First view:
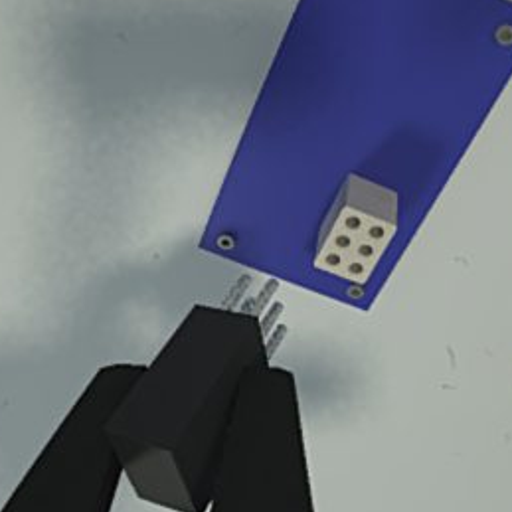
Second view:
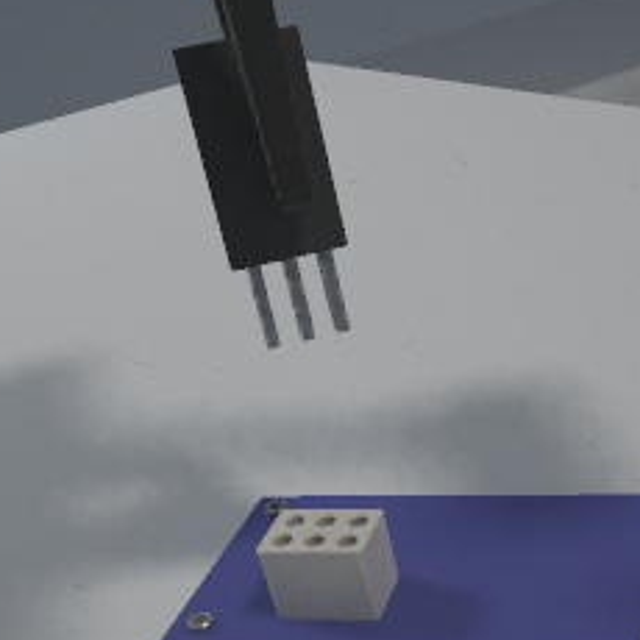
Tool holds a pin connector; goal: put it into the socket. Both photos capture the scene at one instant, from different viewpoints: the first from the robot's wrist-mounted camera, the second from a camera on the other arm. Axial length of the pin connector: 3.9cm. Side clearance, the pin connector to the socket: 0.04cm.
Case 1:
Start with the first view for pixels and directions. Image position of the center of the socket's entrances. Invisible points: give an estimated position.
(354, 246)
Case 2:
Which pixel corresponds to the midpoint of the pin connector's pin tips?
(264, 303)
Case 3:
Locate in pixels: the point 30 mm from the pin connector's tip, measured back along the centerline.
(181, 431)
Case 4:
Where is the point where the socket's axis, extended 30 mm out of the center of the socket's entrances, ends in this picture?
(343, 353)
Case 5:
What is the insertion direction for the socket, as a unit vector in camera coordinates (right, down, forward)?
[0.03, -0.56, 0.83]
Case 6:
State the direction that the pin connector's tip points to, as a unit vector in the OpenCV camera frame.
[0.30, -0.54, 0.79]
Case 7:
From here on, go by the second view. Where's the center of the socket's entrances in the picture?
(320, 529)
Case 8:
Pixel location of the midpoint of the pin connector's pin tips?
(308, 337)
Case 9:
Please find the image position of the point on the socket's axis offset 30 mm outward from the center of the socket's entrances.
(267, 338)
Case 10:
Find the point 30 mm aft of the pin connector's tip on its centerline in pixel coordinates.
(252, 116)
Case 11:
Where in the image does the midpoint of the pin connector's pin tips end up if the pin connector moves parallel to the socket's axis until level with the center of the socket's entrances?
(343, 477)
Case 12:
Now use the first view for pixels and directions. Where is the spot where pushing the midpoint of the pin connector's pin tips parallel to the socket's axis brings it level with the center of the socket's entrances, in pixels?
(283, 225)
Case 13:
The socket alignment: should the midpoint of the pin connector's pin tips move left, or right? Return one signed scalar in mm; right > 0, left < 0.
14.6
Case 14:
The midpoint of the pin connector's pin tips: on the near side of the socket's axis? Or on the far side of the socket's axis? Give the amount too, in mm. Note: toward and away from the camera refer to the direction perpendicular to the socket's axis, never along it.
near side, 2.2 mm
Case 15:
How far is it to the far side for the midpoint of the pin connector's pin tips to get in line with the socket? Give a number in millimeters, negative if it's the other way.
2.2
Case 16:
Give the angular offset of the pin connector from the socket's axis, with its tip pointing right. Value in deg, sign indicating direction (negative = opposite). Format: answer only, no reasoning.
15
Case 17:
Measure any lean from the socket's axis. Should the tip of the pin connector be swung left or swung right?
It should be swung left.
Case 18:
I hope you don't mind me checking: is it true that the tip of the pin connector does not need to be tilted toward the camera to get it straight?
Yes
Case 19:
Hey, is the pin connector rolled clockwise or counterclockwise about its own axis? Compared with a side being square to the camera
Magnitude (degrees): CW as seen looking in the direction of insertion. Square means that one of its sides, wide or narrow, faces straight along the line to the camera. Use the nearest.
counterclockwise, 33°
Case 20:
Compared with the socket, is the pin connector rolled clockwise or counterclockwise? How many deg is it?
counterclockwise, 29°
